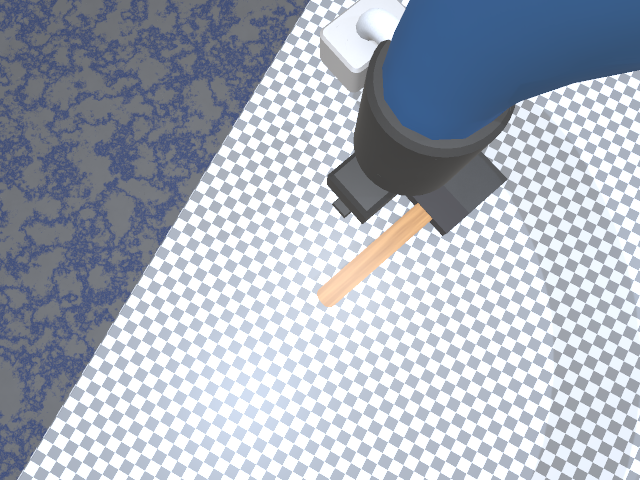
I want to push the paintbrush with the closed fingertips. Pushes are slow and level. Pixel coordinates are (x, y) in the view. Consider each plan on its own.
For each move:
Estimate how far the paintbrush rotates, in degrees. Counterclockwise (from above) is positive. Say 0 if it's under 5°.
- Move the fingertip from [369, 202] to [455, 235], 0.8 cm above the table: 28
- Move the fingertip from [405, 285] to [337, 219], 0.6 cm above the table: -31
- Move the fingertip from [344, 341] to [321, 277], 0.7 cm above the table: -12
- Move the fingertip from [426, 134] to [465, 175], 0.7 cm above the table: -14
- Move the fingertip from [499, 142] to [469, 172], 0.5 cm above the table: 0
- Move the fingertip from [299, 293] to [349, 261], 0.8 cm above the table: 0
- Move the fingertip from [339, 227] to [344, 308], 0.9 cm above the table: 13
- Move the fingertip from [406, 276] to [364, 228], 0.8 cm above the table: -22
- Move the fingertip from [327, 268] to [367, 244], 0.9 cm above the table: 0
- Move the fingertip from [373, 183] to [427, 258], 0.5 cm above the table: 31
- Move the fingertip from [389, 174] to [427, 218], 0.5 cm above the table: 0
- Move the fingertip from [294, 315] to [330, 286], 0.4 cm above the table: 0
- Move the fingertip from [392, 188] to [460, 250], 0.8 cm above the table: 21
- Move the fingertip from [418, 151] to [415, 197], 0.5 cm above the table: 0
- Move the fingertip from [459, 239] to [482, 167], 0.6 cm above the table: 12
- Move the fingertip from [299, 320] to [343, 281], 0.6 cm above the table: 0
